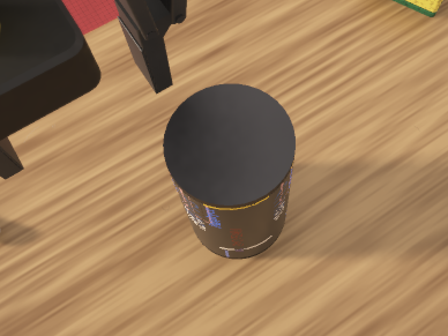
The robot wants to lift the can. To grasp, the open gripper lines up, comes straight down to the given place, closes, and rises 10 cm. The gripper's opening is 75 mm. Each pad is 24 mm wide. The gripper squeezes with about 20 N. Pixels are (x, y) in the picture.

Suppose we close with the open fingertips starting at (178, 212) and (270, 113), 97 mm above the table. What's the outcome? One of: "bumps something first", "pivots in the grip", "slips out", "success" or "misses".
success
